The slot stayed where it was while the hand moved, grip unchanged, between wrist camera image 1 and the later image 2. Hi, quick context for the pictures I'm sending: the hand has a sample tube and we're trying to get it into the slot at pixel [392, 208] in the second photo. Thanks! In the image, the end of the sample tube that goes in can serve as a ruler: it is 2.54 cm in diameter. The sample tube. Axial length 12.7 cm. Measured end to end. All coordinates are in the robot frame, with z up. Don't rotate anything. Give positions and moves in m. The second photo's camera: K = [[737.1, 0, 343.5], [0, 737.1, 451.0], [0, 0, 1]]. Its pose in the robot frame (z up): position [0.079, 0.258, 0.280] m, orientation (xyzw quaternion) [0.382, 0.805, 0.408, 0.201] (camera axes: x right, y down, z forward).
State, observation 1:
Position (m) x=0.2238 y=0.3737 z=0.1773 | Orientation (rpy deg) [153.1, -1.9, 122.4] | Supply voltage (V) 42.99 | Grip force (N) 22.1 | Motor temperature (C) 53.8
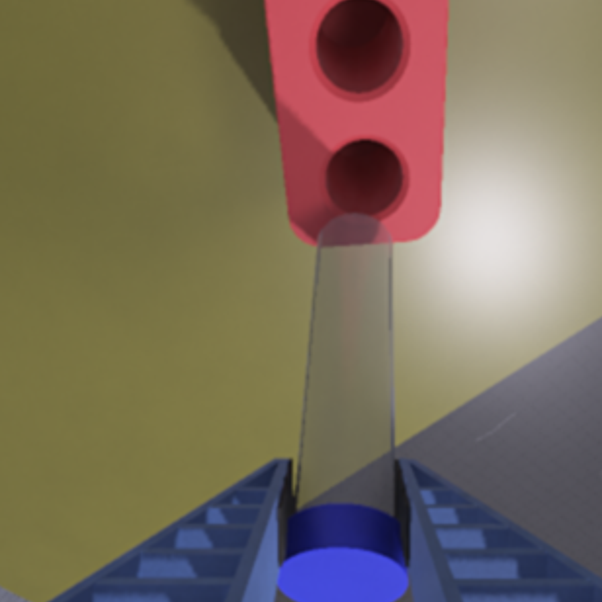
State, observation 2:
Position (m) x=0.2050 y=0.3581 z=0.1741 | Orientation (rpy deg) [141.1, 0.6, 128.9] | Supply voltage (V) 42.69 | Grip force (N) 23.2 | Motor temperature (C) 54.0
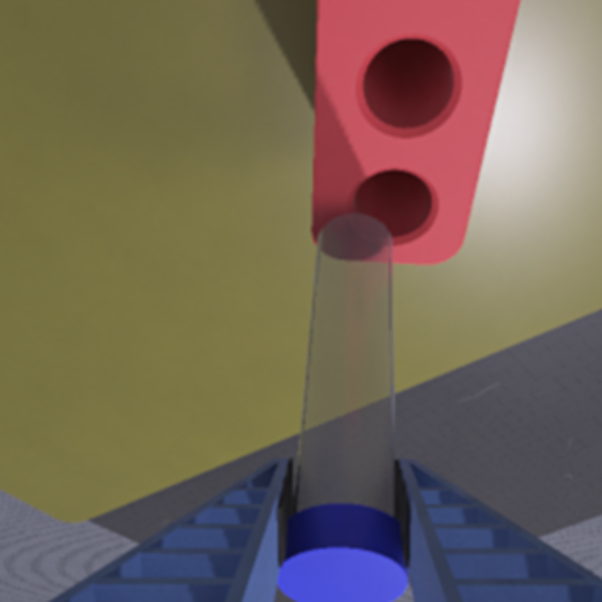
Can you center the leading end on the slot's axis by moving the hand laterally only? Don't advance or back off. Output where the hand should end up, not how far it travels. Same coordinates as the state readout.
x=0.1879 y=0.3600 z=0.1741

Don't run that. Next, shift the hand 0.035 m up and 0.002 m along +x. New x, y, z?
x=0.2070 y=0.3581 z=0.2091

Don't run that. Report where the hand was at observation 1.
x=0.2238 y=0.3737 z=0.1773

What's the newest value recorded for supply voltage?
42.69 V
